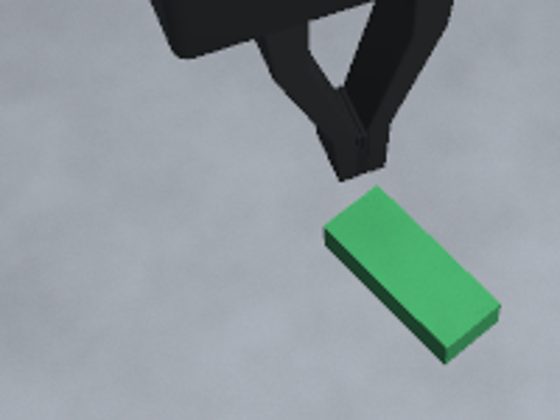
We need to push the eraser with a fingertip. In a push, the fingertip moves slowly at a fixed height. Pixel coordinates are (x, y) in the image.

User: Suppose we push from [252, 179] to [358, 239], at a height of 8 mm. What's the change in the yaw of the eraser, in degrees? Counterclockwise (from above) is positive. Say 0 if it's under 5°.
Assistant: 0
